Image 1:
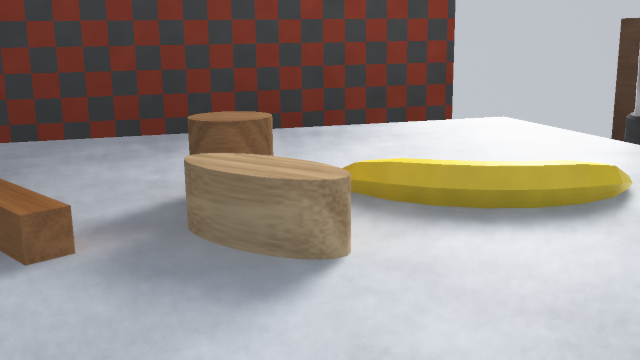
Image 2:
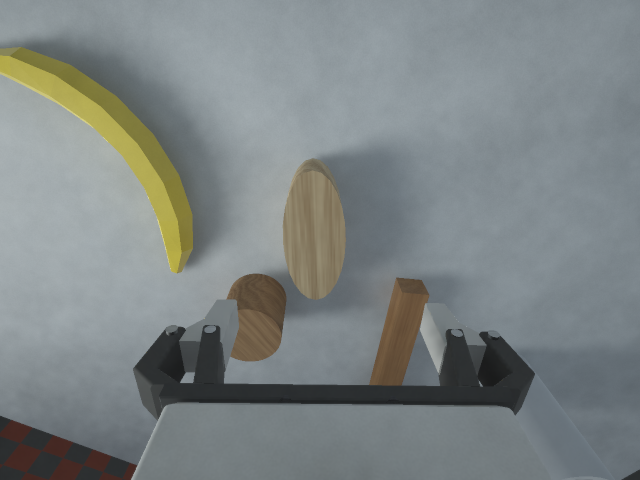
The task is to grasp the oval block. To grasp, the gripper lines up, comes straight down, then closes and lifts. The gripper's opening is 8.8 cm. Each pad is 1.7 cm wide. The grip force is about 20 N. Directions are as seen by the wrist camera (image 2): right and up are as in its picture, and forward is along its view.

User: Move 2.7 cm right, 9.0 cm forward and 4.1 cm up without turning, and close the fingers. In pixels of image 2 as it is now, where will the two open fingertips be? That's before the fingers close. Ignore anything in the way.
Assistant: (303, 232) and (421, 234)

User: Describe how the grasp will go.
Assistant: A finger hits the oval block on the way in.

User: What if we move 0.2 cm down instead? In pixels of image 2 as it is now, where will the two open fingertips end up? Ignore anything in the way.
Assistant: (237, 318) and (422, 321)

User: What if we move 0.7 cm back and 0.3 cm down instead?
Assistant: (234, 323) and (426, 326)

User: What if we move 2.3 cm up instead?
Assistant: (237, 265) and (422, 268)

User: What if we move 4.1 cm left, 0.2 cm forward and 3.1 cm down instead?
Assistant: (152, 377) and (336, 379)
